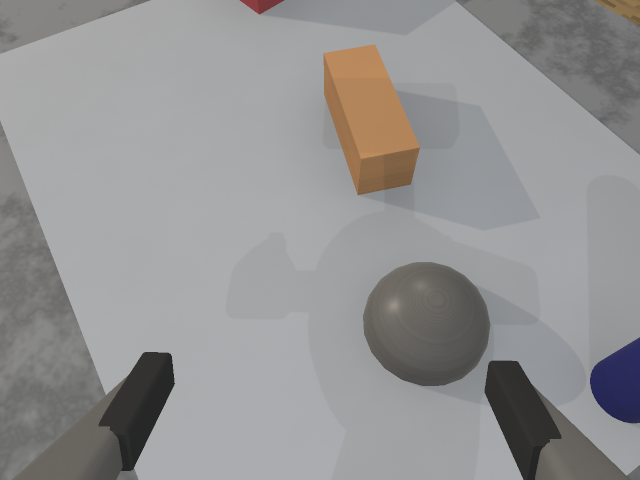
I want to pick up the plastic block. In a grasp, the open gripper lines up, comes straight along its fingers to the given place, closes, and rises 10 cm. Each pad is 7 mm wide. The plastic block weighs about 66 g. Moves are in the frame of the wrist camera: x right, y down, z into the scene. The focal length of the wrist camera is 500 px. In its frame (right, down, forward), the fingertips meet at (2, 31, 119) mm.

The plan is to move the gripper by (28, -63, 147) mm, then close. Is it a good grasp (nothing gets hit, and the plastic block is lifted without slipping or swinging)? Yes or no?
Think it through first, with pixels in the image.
Open fingertips: (306, 179) and (446, 181)
Their height above the table: 8 mm
Way in: clear.
The fingers overlap it by 8 mm from their tips.
They meet a corner or a slope.
That's too steep for friction to hold.
Answer: No

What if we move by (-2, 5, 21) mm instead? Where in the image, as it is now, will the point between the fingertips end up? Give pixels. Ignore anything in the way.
(319, 369)

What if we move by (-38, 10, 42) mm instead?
(207, 368)
